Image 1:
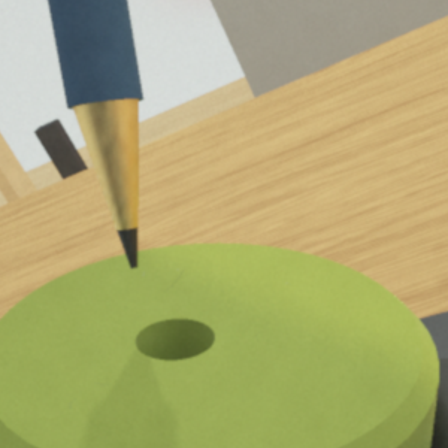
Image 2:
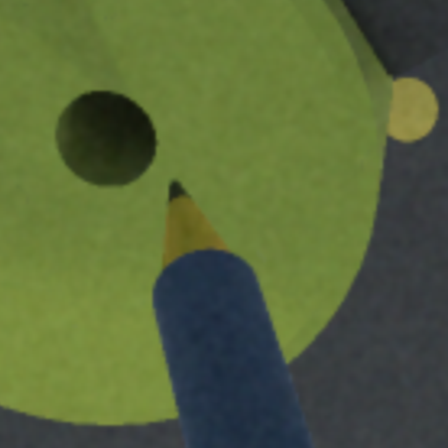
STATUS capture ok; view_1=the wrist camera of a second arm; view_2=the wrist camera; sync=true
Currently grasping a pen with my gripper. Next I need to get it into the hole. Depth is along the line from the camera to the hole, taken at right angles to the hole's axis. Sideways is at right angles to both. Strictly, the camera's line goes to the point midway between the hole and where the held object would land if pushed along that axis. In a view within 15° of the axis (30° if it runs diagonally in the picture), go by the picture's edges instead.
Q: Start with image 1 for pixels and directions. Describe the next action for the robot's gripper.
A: Swing the pen's tail end 5° right and 19° closer to the camera, pivoting on its leading end. Shift the pen 4.2 mm right and 6.5 mm closer to the camera. Then slide it straight in.
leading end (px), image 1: (134,267)
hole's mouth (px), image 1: (175,338)
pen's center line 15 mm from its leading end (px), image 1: (112,144)
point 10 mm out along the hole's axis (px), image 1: (170,264)
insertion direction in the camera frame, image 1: [-0.01, 0.87, 0.49]
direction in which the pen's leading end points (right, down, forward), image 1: [0.13, 0.97, 0.20]
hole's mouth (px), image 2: (106,139)
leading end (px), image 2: (174,183)
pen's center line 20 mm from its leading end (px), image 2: (206,296)
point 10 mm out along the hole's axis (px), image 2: (84,170)
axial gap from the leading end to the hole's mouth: 6.7 mm
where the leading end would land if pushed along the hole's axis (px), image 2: (185,162)
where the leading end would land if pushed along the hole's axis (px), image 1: (138,315)

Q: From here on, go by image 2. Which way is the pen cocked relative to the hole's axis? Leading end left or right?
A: left

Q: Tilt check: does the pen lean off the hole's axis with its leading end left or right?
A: left
